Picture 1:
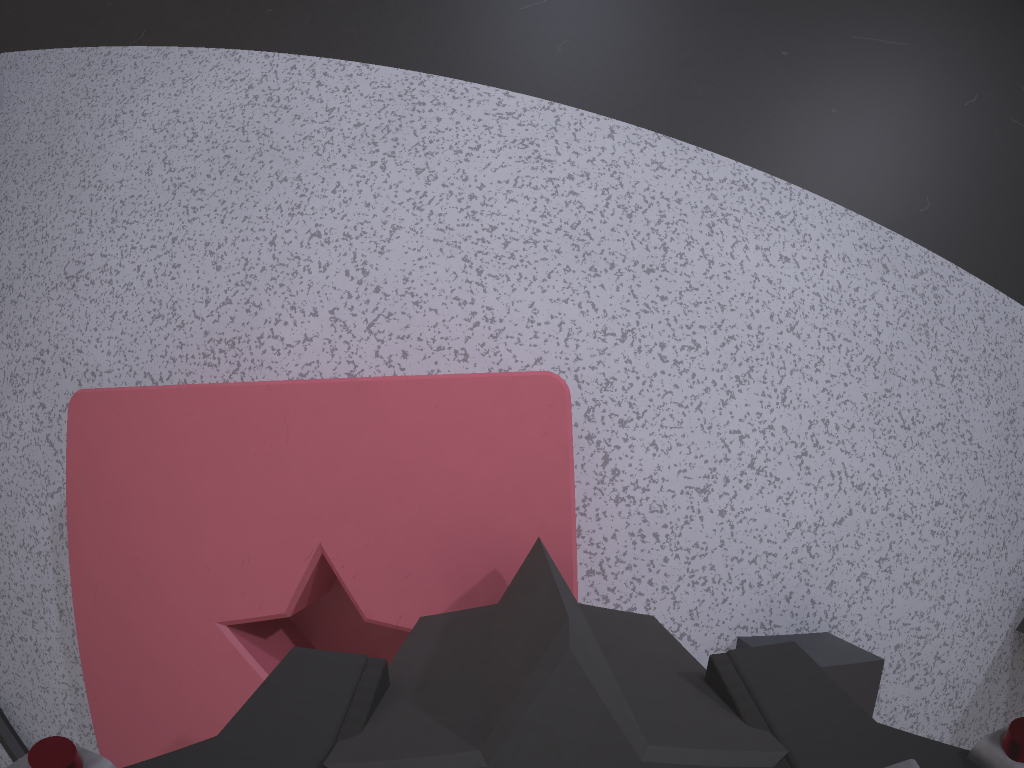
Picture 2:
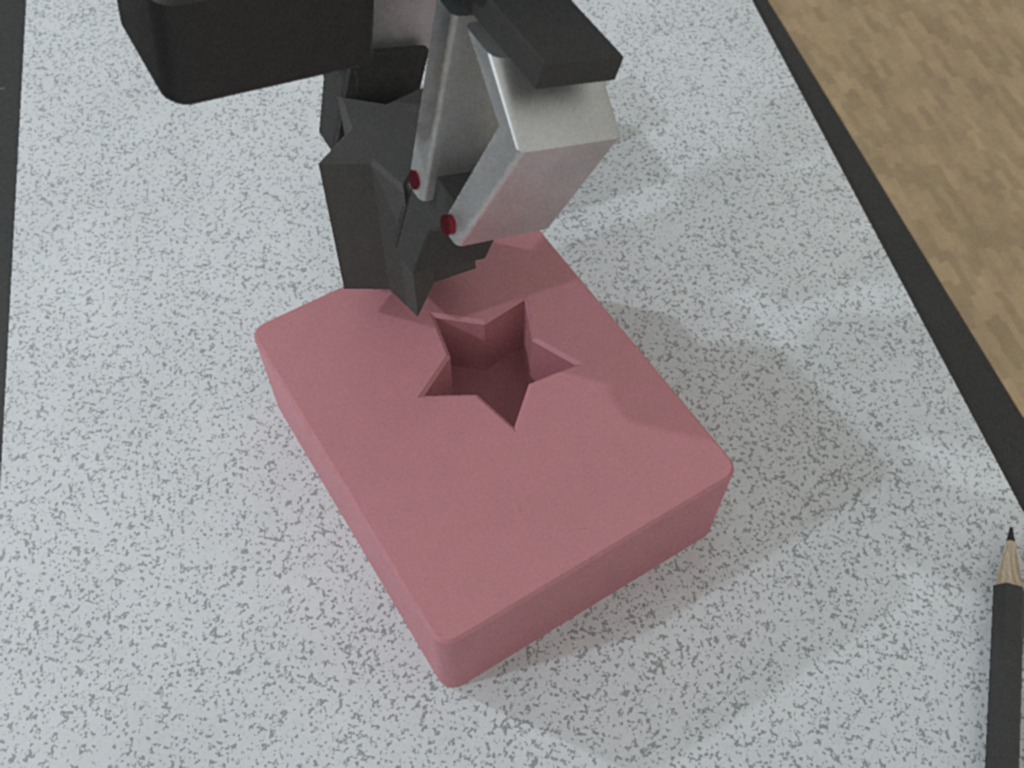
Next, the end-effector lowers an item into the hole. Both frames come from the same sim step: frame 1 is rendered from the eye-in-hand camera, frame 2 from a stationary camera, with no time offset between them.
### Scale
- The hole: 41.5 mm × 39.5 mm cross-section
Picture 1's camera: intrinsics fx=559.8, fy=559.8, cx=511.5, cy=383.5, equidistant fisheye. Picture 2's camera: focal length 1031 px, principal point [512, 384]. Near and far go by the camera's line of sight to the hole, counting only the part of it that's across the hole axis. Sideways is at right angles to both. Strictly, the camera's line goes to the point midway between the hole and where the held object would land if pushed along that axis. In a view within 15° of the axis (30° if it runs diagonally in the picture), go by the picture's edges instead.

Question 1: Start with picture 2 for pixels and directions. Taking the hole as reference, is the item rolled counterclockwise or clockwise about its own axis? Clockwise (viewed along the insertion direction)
Clockwise

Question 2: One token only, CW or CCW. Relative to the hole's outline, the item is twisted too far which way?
CW

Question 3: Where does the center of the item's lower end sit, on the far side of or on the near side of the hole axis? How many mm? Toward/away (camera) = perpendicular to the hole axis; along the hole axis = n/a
Far side, 29.5 mm

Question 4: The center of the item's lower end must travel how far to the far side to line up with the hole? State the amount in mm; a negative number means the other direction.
-29.5

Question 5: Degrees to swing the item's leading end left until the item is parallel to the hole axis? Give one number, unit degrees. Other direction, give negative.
0
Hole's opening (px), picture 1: [329, 671]
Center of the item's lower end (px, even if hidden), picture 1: [537, 652]
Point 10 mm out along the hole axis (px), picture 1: [310, 691]
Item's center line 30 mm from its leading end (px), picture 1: [547, 737]
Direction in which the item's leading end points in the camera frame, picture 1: [0.00, 0.15, 0.99]
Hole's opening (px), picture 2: [494, 357]
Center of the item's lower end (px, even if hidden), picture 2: [407, 264]
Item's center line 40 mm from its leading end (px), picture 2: [395, 160]
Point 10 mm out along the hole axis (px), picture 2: [494, 336]
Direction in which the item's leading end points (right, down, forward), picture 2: [-0.01, 0.54, 0.84]
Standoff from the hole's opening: 5.6 mm
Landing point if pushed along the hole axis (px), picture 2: [408, 276]
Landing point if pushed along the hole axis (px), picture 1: [535, 642]

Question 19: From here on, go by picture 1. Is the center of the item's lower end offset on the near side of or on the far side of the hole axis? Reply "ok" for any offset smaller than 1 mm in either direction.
Near side

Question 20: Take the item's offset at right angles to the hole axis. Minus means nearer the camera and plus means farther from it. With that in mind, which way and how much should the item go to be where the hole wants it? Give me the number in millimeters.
+21.1 mm

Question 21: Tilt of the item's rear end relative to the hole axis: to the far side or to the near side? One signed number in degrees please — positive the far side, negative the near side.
0

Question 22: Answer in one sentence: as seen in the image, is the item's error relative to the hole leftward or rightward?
Its error is rightward.

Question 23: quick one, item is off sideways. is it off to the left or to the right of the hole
to the right
